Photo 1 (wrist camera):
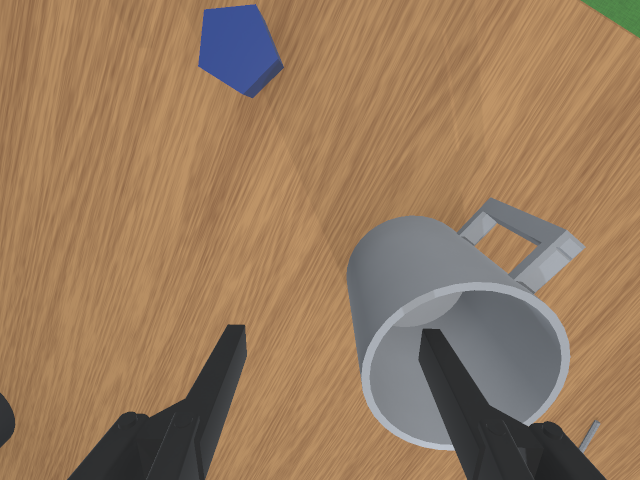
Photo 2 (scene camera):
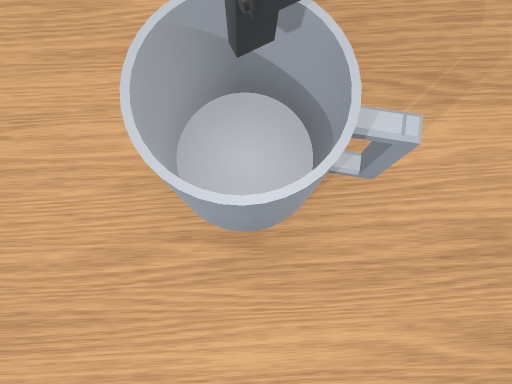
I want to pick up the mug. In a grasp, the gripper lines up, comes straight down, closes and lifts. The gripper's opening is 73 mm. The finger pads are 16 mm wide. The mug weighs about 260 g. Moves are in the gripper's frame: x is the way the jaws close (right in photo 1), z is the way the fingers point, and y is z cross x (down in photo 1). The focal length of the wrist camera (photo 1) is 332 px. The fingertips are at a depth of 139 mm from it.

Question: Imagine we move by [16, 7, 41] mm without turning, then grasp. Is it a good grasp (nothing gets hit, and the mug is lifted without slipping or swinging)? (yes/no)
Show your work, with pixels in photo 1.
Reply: Open fingertips: [293, 305] and [428, 308]
Their height above the table: 55 mm
Way in: clear.
The fingers overlap it by 44 mm from their tips.
Width at the pads: 5 mm
Once gripped, the pads press on it head-on.
Weight: about 260 g
Center of mass: [432, 298], 44 mm horizontally from the middle of where it's gripped
The pads can hold that.
Answer: yes

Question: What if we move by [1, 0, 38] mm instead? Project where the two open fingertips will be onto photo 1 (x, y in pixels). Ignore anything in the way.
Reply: [264, 296] and [402, 299]

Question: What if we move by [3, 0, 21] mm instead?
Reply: [262, 314] and [414, 317]

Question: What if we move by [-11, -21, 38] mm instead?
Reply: [237, 259] and [382, 262]

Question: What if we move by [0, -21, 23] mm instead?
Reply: [254, 272] and [411, 276]
